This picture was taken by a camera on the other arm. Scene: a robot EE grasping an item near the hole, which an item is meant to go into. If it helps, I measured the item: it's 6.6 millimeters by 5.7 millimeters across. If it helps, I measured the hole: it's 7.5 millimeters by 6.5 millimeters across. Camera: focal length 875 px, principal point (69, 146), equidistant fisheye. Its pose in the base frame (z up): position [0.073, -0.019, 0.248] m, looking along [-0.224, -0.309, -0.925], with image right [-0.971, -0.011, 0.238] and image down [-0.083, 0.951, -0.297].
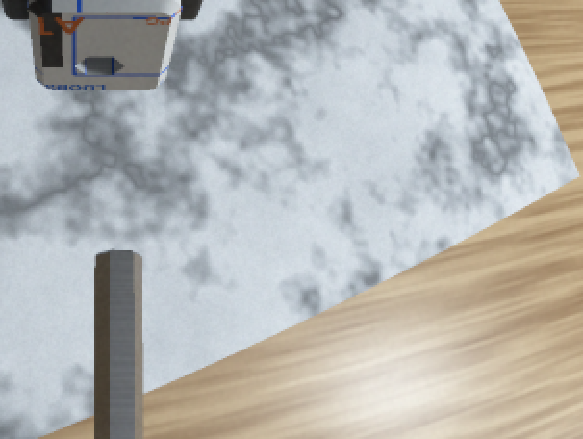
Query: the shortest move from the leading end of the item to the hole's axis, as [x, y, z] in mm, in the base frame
[2.2, 0.0, -1.1]
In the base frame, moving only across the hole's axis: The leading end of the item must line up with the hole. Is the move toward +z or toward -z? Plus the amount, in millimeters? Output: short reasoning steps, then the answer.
Move to the right ≈ -2.4 mm, along [-0.96, -0.01, 0.28]
Move further from the camera ≈ 0.4 mm, along [-0.28, 0.02, -0.96]
z: -2.4 × 0.28 + 0.4 × -0.96 = -1.1 mm
So: -z, 1.1 mm
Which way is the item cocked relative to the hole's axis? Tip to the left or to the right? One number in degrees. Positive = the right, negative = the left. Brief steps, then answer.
Tip at (118, 253)
20 mm back along its center line: (118, 398)
If it were straight, that would be at (119, 398)
The difference has a component of 0.7 px to the left
At about 7.47 px/mm, that's 0.7 / 7.47 = 0.1 mm
Its tail end leans asin(0.1 / 20) = 0° that way
So: 0
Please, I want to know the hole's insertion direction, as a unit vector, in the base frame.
[0.00, -1.00, -0.03]
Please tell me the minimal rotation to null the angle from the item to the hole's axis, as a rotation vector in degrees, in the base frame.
[1, 0, 0]
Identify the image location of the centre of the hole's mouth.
(99, 66)
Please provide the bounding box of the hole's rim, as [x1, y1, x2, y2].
[76, 57, 123, 75]
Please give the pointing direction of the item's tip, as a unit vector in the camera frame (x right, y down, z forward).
[0.01, -0.95, 0.32]
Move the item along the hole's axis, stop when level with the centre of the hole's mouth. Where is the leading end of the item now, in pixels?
(115, 65)
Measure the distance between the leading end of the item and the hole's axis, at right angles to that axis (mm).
2.4 mm
